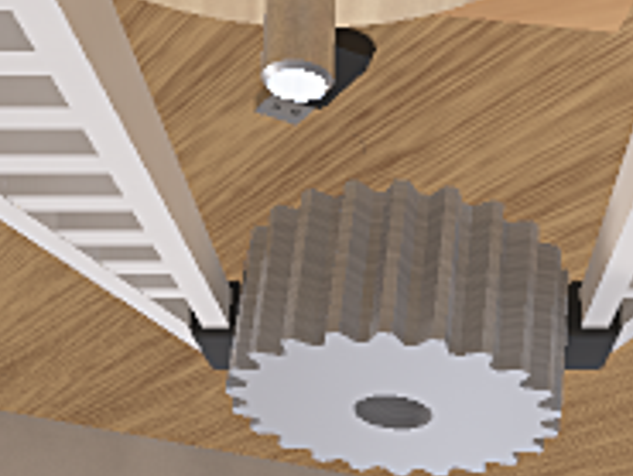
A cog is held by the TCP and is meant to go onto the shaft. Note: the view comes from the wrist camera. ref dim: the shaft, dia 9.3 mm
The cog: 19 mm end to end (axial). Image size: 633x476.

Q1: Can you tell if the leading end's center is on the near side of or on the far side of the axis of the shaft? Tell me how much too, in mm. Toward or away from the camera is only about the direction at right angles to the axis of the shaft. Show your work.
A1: Leading end at (407, 274), shaft at (297, 85)
Gap along the axis ≈ 26.3 mm
Pushed straight on, it lands at (411, 81)
Its miss has a component of 9.9 px to the near side
Scale that way ≈ 4.1 px/mm
Offset = 9.9 / 4.1 = 2.4 mm
Answer: 2.4 mm to the near side
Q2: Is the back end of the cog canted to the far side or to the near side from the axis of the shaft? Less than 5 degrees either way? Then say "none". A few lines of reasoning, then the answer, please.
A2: If it were straight, the cog would be seen about 68° from end-on
It's seen about 59° from end-on
Its back end leans 68 - 59 = 9° to the near side, so its leading end points to the far side
Answer: near side
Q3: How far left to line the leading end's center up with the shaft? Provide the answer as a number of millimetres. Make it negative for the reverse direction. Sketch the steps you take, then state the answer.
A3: Leading end at (407, 274), shaft at (297, 85)
Gap along the axis ≈ 26.3 mm
Pushed straight on, it lands at (411, 81)
Its miss has a component of 114.3 px right
Scale that way ≈ 7.76 px/mm
Offset = 114.3 / 7.76 = 14.7 mm
Answer: +14.7
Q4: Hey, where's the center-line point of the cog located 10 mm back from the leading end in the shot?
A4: (400, 345)
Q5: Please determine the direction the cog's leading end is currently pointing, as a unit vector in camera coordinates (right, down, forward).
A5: [0.09, -0.94, 0.34]
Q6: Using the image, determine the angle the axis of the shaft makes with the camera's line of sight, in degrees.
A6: 60
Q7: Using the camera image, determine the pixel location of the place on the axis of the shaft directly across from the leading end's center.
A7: (289, 276)
